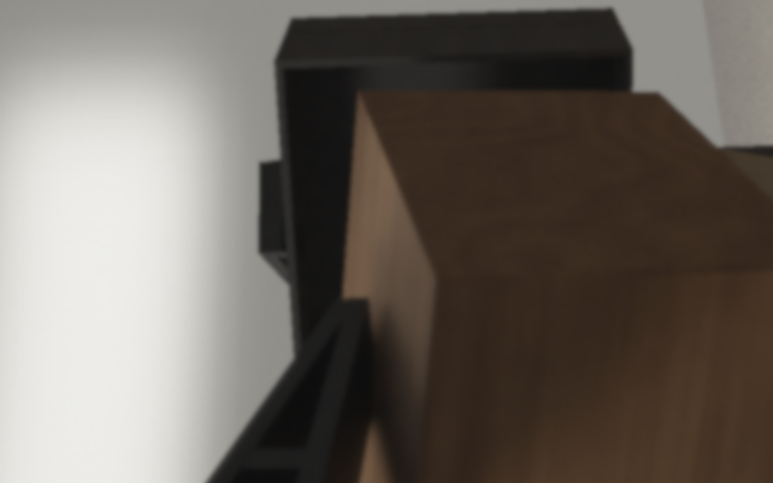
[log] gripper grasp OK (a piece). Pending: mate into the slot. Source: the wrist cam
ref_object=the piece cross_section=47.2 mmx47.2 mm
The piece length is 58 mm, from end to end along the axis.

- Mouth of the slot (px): (461, 218)
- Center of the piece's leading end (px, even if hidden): (498, 231)
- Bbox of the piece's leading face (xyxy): [340, 93, 652, 372]
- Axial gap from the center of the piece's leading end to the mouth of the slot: 5 mm
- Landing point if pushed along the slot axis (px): (496, 217)
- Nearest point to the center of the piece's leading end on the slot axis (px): (461, 232)
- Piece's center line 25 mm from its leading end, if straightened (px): (507, 313)
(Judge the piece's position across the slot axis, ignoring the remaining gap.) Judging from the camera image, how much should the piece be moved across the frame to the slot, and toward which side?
6 mm toward the left
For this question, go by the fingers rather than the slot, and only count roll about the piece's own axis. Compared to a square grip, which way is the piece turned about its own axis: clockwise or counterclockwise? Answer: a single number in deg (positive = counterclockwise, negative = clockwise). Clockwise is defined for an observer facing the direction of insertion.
-6.9
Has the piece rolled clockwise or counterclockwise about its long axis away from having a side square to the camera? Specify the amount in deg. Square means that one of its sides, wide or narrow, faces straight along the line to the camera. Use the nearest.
31.2° clockwise
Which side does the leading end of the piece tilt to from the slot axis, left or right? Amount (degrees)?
11.2° left
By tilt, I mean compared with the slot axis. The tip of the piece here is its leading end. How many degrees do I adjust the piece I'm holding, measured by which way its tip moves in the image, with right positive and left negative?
11.2°
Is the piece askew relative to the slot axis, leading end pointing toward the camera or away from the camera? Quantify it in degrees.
1.5° toward
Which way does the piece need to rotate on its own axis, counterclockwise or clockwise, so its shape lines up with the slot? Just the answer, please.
Counterclockwise
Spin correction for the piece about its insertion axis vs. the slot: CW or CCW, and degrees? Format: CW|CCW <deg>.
CCW 6.6
